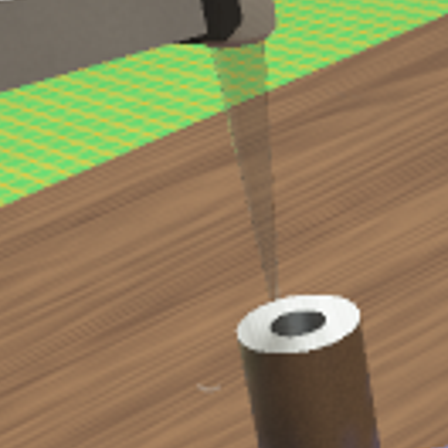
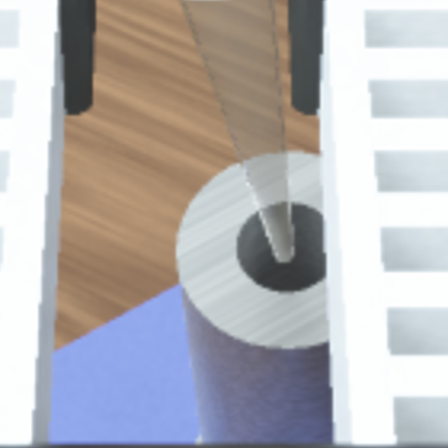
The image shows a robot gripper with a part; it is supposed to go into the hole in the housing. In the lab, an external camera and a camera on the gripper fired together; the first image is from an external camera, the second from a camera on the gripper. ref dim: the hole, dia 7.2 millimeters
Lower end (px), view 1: (274, 299)
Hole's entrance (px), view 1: (298, 323)
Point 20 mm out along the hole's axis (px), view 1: (272, 175)
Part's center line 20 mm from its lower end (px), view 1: (252, 145)
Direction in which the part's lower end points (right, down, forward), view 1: [0.12, 0.90, 0.42]
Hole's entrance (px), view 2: (287, 246)
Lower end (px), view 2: (284, 254)
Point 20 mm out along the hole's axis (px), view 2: (273, 71)
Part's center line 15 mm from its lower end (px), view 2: (256, 124)
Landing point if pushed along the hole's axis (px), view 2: (286, 280)
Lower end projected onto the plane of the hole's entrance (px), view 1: (278, 322)
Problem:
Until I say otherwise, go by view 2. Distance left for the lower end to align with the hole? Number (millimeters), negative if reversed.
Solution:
-0.2
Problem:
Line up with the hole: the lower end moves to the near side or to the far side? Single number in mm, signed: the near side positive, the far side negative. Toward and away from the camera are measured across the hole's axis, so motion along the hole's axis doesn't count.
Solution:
-2.6
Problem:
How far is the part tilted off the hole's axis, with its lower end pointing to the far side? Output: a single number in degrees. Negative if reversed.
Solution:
0
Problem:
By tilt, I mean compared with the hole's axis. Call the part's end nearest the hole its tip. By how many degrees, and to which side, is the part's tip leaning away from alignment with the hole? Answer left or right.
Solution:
4 degrees, right
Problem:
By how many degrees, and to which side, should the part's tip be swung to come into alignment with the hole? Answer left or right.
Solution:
4 degrees, left
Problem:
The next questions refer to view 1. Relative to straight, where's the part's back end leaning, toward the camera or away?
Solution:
It's leaning away from the camera.
